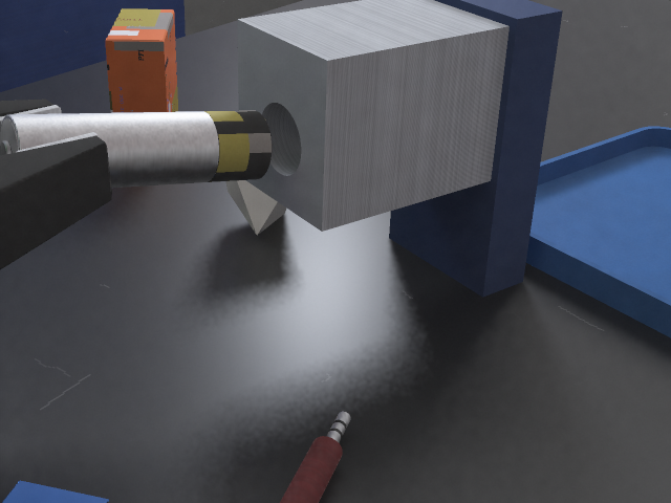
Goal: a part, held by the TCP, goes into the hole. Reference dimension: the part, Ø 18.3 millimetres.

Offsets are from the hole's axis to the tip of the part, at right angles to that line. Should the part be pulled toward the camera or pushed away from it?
pushed

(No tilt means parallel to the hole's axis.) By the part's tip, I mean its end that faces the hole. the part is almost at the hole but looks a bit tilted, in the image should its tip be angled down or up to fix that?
its tip should be angled up.
